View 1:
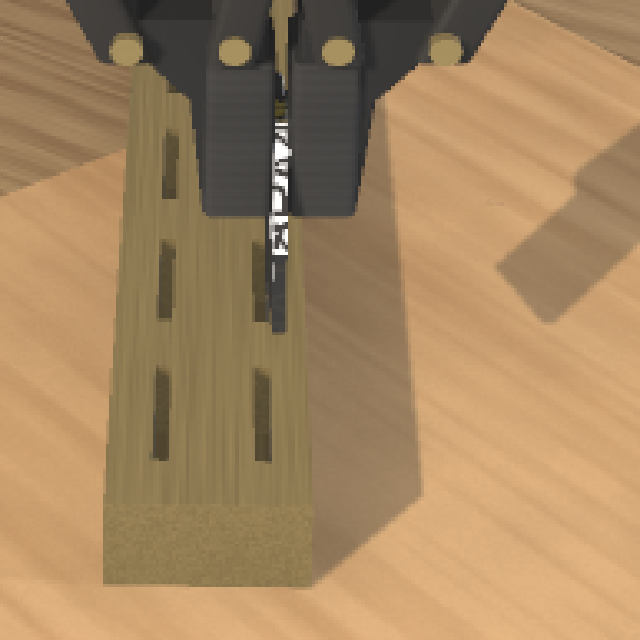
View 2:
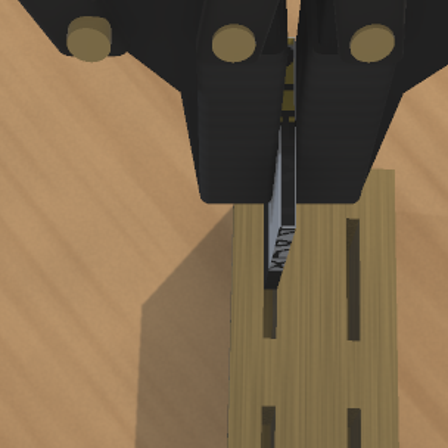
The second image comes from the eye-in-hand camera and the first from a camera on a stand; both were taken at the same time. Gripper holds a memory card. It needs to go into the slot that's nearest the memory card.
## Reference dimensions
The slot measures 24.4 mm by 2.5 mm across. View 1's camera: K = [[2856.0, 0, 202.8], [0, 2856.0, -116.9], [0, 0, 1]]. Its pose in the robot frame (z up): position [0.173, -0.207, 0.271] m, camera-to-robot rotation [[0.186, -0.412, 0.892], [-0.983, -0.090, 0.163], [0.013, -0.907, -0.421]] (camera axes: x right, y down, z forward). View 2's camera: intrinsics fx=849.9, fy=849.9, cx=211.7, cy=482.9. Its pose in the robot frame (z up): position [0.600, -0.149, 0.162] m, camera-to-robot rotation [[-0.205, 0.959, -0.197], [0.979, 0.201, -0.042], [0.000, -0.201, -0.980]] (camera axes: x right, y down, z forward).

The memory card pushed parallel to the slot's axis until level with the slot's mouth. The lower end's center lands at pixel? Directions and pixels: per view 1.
(272, 416)
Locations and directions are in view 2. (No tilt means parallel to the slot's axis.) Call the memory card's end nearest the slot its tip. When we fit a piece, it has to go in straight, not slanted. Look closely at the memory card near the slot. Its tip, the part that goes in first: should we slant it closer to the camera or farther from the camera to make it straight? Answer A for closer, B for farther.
A
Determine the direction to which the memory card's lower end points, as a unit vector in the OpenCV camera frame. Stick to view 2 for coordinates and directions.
[0.00, 0.02, 1.00]
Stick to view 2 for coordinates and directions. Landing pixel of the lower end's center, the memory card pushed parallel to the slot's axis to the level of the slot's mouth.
(262, 272)
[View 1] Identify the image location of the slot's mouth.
(262, 413)
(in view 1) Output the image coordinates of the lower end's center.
(275, 301)
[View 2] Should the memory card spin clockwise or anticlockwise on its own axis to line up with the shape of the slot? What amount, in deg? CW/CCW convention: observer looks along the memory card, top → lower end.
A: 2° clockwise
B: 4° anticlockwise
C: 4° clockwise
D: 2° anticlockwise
A
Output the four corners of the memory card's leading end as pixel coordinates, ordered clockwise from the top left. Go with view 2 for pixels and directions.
(263, 142), (276, 142), (276, 290), (263, 290)
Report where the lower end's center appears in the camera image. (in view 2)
(270, 216)
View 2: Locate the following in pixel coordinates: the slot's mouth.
(270, 276)
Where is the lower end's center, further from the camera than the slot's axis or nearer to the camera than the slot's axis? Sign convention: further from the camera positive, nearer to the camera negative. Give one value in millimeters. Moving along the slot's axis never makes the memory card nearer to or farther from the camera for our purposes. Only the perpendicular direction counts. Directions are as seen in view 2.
+1
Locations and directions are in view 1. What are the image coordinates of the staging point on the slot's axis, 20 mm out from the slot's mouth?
(265, 302)
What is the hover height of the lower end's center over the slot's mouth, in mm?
21
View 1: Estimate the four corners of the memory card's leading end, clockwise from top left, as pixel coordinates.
(264, 270), (278, 270), (286, 333), (271, 333)
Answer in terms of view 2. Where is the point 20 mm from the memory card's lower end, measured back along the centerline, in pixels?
(280, 168)
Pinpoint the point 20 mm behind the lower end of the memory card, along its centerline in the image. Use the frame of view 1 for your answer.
(277, 174)
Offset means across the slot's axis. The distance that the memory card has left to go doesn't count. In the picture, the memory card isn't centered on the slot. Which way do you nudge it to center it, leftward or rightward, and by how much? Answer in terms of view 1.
Leftward, 1 mm
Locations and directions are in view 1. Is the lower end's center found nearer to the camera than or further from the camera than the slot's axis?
nearer
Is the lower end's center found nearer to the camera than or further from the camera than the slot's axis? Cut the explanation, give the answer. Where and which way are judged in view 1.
nearer
